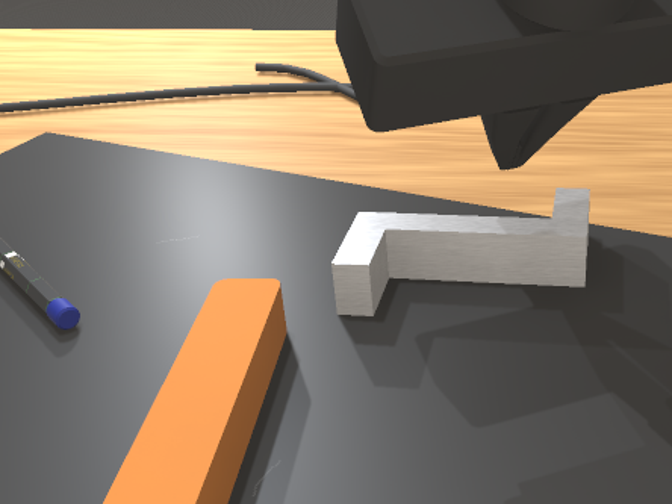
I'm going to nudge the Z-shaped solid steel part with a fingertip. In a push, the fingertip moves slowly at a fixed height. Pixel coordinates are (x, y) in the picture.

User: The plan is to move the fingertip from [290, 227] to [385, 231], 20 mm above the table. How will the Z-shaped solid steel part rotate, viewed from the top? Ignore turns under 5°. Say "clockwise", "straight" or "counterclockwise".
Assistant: straight
